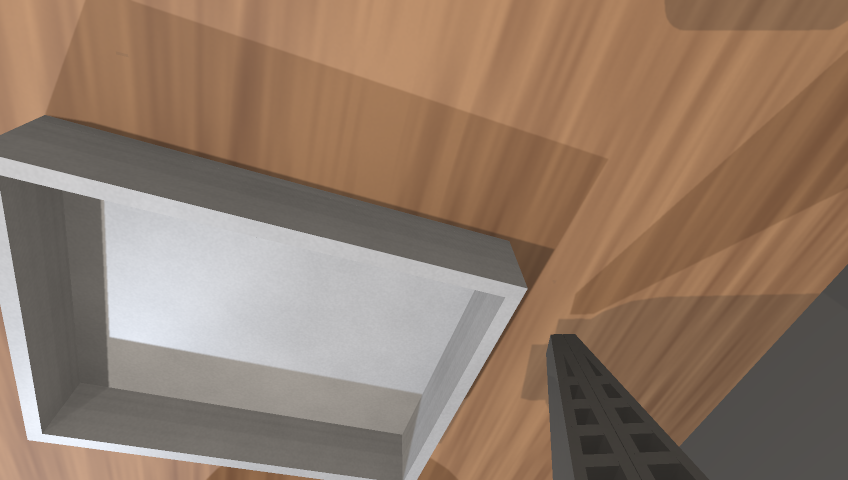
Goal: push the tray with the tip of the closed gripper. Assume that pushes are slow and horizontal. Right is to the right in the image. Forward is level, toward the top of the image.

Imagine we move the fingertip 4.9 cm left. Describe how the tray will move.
It slides along with almost no turn.

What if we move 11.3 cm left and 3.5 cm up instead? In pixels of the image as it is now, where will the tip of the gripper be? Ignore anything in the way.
(112, 474)
